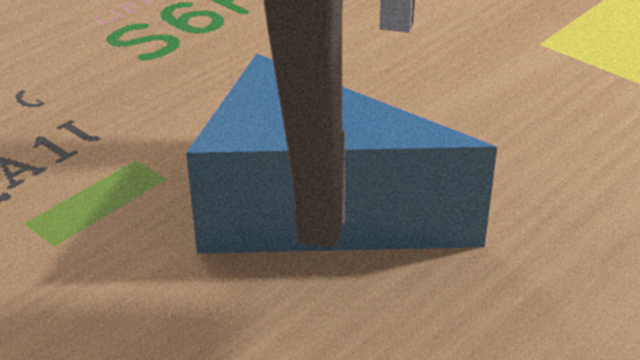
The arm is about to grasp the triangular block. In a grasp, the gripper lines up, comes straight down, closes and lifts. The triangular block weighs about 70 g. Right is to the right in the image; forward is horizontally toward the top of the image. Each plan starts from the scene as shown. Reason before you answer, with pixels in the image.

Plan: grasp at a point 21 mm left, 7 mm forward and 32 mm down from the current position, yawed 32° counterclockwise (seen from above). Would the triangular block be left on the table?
Open fingertips: (251, 107) and (343, 292)
Their height above the table: 8 mm
Way in: clear.
The fingers overlap it by 28 mm from their tips.
Width at the pads: 54 mm
Once gripped, the pads press on it about 10° from head-on.
Weight: about 70 g
Center of mass: (311, 165), 13 mm horizontally from the middle of where it's gripped
The pads can hold that.
Answer: No.

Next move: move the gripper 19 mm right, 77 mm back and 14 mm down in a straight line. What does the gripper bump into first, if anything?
Path of the gripper's tip: (364, 113) to (460, 359)
Height above the table: 40 mm to 26 mm
After 46 mm, a finger hits the triangular block at (426, 119).
Answer: The triangular block
